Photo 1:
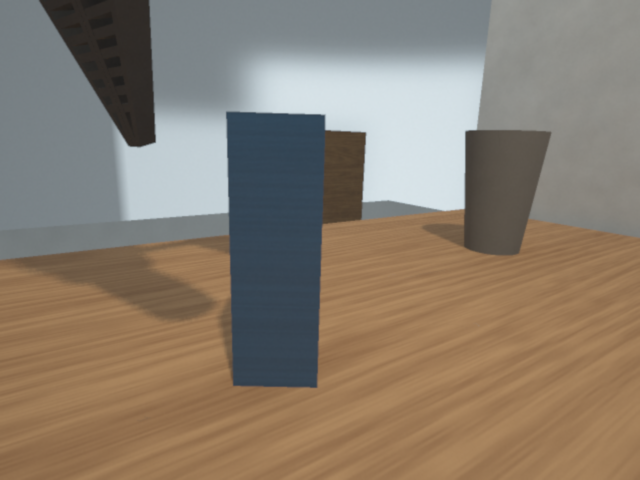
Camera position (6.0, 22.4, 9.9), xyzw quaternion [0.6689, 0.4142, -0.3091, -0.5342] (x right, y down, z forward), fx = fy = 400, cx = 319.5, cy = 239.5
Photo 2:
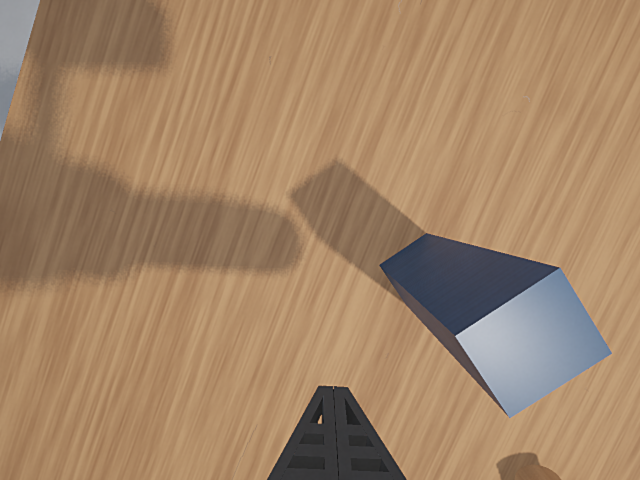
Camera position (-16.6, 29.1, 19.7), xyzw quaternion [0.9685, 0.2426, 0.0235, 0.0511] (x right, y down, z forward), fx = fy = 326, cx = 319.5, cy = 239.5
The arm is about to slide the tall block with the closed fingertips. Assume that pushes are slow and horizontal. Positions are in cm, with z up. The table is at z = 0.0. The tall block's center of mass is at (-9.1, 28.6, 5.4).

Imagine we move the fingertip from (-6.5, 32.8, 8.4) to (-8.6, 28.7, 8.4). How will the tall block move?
It starts to tip over.
